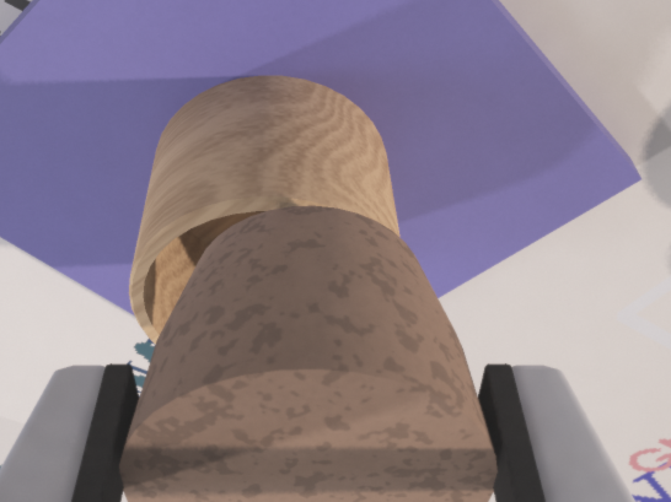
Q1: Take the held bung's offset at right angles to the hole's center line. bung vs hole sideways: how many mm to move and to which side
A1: 4.6 mm, left
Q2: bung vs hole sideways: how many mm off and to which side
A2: 4.6 mm, right
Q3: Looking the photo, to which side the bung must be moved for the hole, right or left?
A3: Left
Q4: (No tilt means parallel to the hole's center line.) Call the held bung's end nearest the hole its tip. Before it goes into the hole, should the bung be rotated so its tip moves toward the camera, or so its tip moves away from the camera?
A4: It should be rotated so its tip moves toward the camera.
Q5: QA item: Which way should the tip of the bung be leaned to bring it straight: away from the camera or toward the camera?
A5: The tip should be leaned 2° toward the camera.
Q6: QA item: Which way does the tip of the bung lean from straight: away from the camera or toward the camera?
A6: The tip leans 2° away from the camera.
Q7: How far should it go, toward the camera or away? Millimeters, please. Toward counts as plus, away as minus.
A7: -10.6 mm
